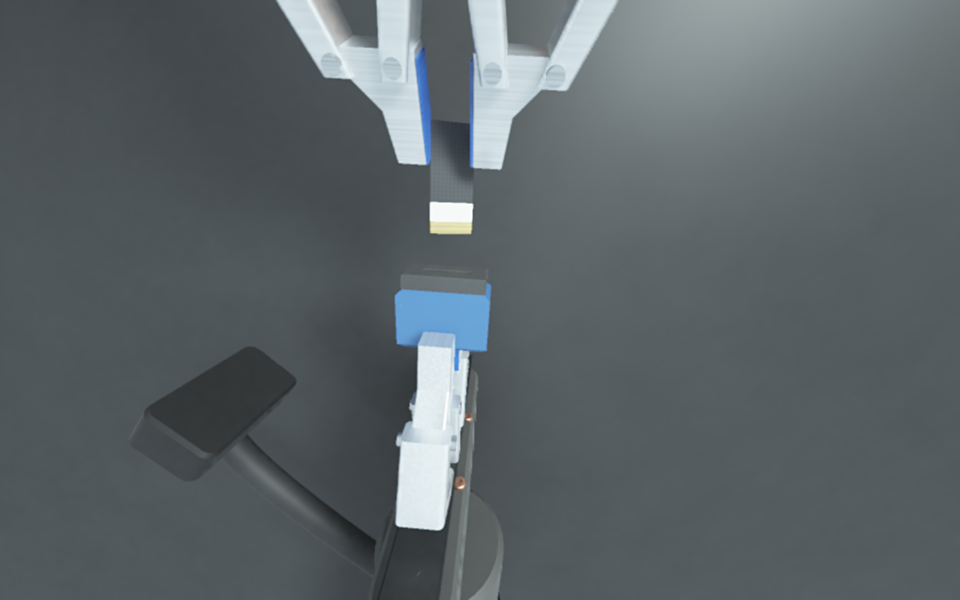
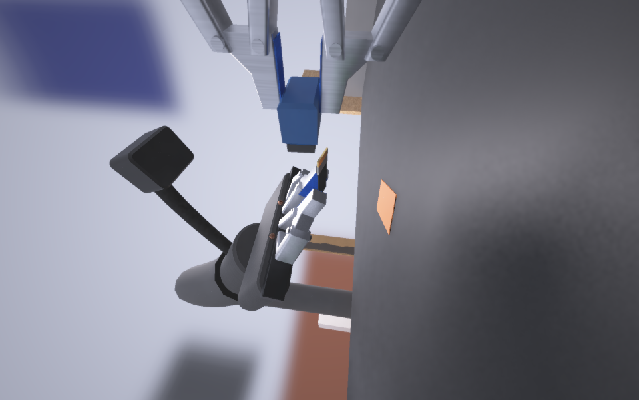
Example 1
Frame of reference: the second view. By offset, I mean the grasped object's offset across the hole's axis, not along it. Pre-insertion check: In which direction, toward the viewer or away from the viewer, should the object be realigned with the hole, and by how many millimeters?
Away from the viewer, 1 mm

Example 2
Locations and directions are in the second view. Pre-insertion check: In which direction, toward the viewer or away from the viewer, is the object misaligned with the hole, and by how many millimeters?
Toward the viewer, 1 mm

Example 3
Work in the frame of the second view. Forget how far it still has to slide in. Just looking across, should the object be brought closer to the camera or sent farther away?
farther away

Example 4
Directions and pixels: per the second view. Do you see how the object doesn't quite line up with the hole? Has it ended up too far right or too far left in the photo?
It's ended up too far right.

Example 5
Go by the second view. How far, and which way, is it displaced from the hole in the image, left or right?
10 mm right

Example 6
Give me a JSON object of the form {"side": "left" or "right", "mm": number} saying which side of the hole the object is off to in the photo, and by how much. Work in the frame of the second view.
{"side": "right", "mm": 10}
